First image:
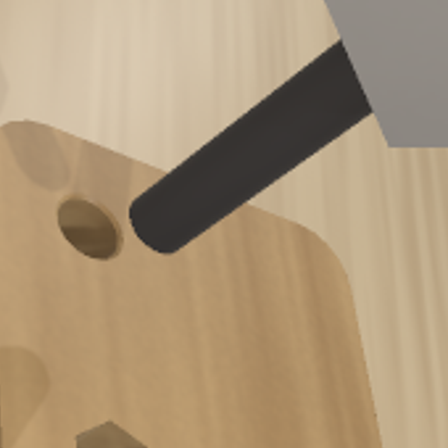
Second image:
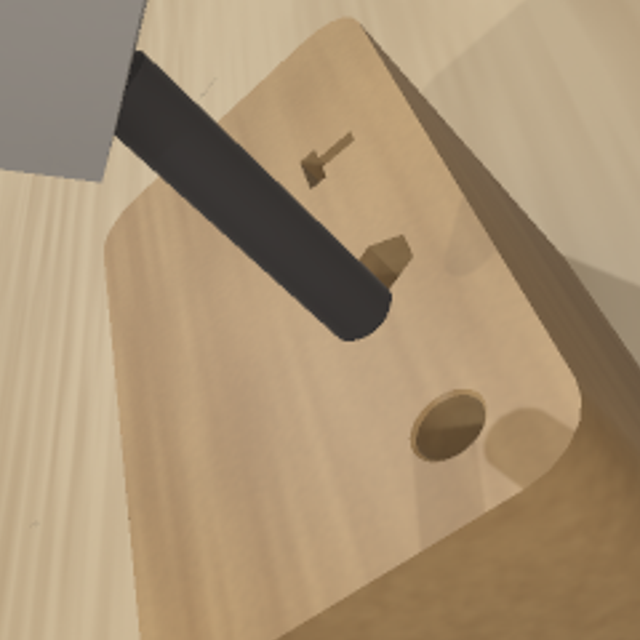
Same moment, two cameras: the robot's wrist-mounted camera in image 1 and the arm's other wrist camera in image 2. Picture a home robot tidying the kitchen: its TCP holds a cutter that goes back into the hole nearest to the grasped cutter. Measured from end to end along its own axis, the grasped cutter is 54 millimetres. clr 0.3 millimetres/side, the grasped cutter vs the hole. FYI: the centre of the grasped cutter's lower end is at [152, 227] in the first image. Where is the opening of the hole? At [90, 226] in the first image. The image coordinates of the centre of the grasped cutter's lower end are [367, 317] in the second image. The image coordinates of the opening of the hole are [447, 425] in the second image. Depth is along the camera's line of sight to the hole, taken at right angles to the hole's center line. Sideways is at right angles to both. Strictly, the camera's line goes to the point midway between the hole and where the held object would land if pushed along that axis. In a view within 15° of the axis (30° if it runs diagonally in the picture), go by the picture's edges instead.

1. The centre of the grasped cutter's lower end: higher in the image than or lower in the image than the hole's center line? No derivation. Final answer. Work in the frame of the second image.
higher

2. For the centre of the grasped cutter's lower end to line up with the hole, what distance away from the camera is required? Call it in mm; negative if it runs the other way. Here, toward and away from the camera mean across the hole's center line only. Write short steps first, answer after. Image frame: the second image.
The second image: leading end at [367, 317], hole at [447, 425]
The first image: leading end at [152, 227], hole at [90, 226]
Let g be the gap along the axis, d the offset away from the second image's camera, and s the offset downward in the second image
s ≈ -1.6 mm
In the second image it looks 8.8 mm out along the axis: 0.74 g + 0.67 d + 0.01 s = 8.8
In the first image it looks 3.2 mm out along the axis: 0.73 g - 0.38 d + 0.56 s = 3.2
Solving: g = 7.9 mm, d = 4.4 mm
=> -4.4

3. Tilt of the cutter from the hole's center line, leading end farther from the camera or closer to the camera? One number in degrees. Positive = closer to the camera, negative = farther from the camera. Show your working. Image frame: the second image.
If it were straight, the cutter would be seen about 54° from end-on
It's seen about 57° from end-on
Its rear end leans 57 - 54 = 3° farther from the camera, so its leading end points closer to the camera
=> 3
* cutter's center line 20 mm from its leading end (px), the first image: [350, 81]
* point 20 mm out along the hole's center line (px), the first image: [256, 82]
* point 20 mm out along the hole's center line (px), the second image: [258, 252]
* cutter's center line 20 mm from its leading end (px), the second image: [161, 124]
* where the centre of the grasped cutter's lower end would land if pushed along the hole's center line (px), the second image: [433, 379]
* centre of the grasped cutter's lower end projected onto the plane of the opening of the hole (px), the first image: [91, 278]
